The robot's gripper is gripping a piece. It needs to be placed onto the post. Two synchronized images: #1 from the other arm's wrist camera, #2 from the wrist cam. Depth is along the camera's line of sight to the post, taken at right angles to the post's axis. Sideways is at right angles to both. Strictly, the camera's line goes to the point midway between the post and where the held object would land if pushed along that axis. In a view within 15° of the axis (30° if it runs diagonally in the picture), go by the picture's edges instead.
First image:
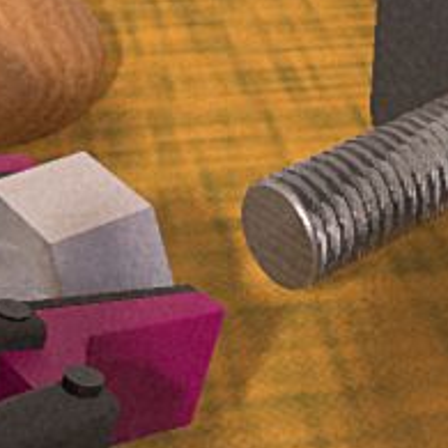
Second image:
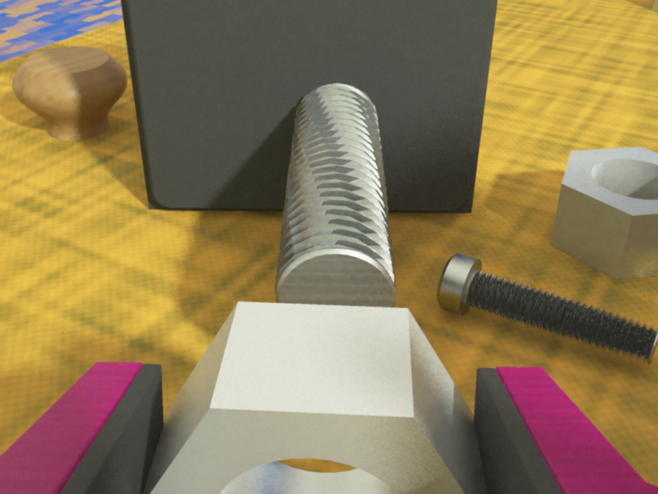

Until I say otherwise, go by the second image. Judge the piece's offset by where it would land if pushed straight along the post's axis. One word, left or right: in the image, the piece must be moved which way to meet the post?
right
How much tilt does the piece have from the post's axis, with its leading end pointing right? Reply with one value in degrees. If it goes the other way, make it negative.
3
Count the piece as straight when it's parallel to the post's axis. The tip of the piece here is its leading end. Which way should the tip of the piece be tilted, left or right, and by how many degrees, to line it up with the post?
Left, 3 degrees
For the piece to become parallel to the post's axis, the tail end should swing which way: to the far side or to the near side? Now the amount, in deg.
far side, 1°
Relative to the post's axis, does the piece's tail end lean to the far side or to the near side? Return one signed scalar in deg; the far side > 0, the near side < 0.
-1
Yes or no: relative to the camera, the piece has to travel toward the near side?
No
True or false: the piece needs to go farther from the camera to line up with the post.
True
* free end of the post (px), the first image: (276, 236)
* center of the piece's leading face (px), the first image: (117, 268)
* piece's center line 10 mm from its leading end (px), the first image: (60, 291)
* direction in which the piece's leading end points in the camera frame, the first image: [0.79, -0.17, 0.59]
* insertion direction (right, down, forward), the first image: [0.76, -0.21, 0.61]
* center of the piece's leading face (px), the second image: (322, 412)
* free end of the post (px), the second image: (335, 301)
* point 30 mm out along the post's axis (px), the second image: (335, 443)
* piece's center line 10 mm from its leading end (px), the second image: (316, 477)
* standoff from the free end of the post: 0.0316 m
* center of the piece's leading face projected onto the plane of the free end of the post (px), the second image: (325, 265)
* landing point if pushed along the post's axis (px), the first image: (270, 197)
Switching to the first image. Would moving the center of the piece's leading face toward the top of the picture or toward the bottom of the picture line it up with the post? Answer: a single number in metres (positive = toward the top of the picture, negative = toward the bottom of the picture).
-0.0062
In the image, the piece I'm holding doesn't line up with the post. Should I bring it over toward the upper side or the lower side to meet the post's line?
lower
